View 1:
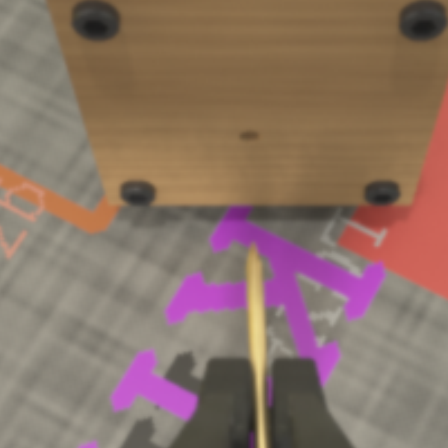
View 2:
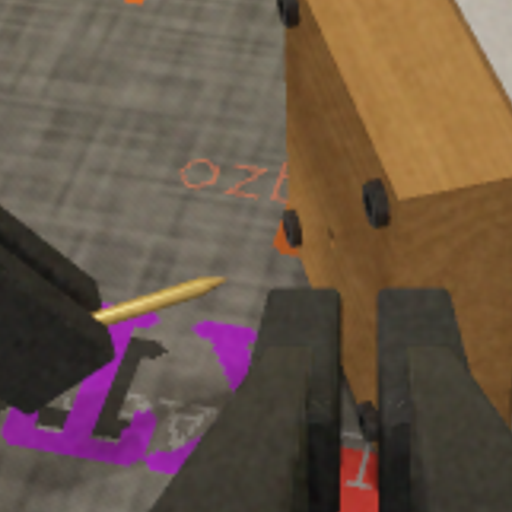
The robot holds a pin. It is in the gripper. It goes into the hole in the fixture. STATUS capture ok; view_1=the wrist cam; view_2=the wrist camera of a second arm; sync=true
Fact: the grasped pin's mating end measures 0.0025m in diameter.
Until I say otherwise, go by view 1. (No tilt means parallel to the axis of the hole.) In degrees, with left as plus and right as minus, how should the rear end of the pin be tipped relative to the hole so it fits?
+3°
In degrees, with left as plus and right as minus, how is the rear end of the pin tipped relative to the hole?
-3°
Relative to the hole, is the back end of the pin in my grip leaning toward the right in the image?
Yes
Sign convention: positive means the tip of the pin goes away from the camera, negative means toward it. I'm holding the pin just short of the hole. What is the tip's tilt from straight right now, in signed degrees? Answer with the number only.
-6
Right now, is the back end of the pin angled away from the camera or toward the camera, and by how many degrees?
Away from the camera, 6 degrees
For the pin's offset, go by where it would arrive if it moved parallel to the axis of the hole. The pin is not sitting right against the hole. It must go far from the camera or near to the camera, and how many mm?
Near to the camera, by 3 mm.
